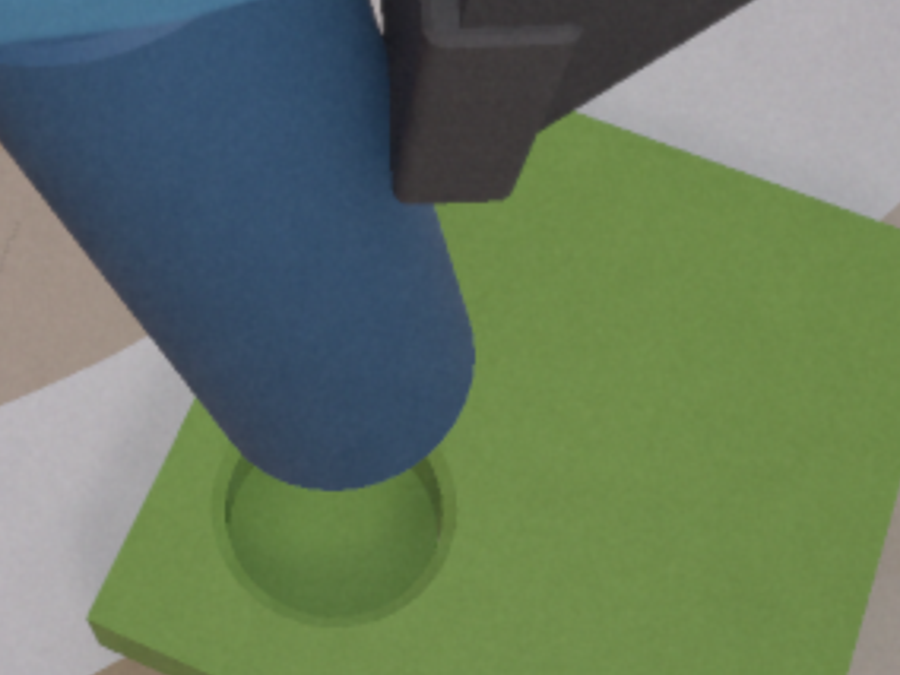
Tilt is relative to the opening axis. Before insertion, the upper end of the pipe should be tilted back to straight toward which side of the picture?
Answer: Right
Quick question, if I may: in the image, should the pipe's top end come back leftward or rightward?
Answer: It should come back 12° rightward.
